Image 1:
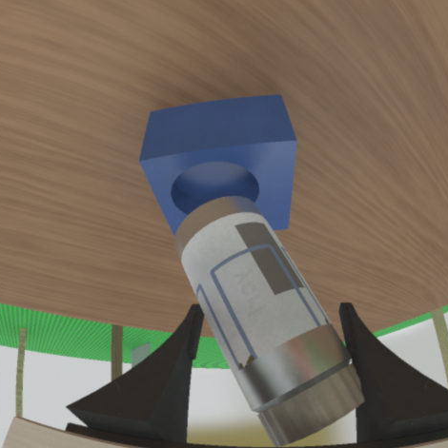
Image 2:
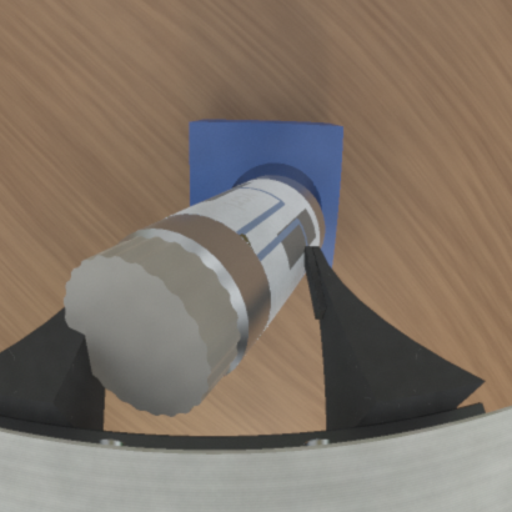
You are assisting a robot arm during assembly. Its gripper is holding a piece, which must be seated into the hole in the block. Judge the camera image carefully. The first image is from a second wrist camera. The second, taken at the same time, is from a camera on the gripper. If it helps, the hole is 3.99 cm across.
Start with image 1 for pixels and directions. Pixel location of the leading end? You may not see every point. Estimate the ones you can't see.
(215, 226)
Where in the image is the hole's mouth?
(215, 194)
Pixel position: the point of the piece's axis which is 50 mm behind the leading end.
(273, 332)
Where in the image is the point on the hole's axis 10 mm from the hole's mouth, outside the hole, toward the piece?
(216, 211)
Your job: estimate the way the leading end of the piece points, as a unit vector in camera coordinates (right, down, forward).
[-0.45, -0.80, 0.40]
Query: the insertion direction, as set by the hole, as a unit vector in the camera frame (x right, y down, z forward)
[-0.11, -0.90, 0.42]
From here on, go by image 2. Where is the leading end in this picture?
(276, 224)
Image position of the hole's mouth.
(274, 211)
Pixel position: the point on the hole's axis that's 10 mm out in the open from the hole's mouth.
(274, 217)
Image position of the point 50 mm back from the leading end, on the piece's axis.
(213, 276)
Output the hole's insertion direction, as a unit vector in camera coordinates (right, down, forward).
[0.17, -0.26, 0.95]
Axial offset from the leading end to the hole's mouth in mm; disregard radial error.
18.3 mm
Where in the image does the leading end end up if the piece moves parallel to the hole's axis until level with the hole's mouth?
(275, 211)
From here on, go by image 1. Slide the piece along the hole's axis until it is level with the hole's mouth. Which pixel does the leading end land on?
(214, 193)
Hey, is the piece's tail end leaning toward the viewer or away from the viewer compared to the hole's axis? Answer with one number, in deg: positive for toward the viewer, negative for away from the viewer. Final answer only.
3.0
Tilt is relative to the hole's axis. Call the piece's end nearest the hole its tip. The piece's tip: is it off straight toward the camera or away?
Away, by 3.0°.
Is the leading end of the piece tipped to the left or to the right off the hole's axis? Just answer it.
Left
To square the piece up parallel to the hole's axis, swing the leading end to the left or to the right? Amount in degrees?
Right, 20.3°
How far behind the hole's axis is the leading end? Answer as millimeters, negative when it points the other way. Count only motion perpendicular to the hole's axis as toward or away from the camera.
-0.3
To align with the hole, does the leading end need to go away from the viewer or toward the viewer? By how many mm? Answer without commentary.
Away, 0.3 mm
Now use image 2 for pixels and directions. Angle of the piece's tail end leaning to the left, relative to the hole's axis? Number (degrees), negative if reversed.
20.3
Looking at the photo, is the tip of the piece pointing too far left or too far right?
It's pointing too far right.
